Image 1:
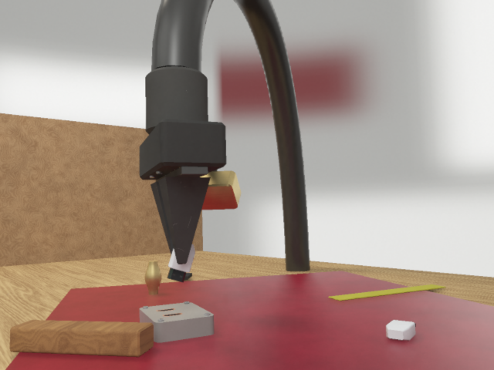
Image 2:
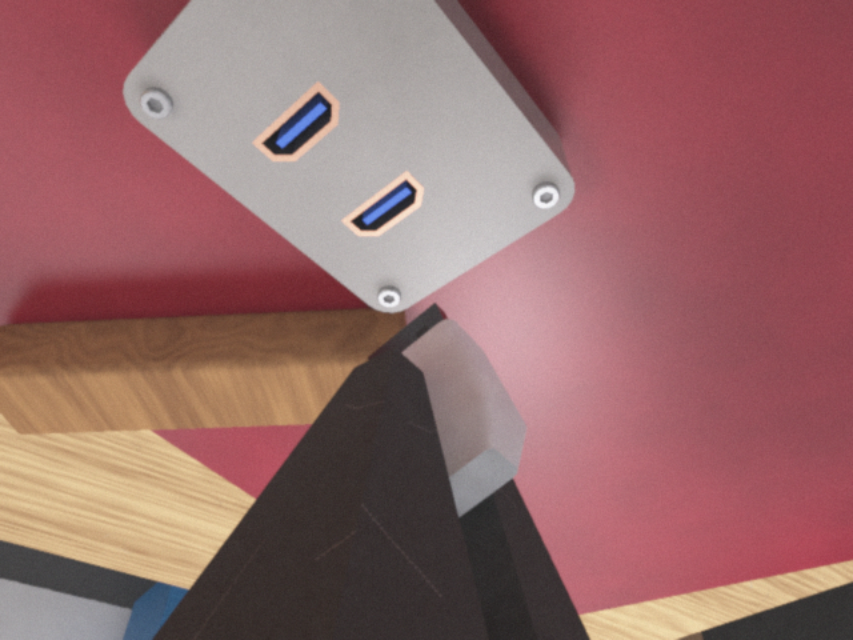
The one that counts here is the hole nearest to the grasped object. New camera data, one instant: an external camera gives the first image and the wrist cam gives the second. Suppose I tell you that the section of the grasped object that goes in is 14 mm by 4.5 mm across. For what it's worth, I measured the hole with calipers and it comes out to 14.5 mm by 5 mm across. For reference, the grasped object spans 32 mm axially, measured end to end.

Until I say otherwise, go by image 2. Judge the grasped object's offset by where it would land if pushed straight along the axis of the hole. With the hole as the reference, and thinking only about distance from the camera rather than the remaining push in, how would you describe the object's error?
Further from the camera than the target
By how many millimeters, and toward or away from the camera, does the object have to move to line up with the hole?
4.1 mm toward the camera.
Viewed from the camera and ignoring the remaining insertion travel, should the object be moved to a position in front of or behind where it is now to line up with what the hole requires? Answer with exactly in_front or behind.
in_front
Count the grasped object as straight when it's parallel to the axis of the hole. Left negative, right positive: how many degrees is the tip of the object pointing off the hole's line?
-13°
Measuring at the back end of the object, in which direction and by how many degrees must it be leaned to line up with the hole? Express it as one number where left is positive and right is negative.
+13°
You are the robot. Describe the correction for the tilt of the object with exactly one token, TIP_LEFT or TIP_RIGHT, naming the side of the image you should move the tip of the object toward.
TIP_RIGHT
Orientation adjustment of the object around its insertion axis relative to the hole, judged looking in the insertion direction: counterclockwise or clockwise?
counterclockwise
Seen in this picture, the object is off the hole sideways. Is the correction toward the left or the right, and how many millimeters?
Toward the left, 5.1 mm
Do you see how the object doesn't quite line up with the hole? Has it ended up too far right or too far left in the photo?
It's ended up too far right.
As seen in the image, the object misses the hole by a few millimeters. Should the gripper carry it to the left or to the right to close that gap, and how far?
To the left, 5.1 mm
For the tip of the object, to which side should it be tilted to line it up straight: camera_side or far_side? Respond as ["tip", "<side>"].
["tip", "camera_side"]
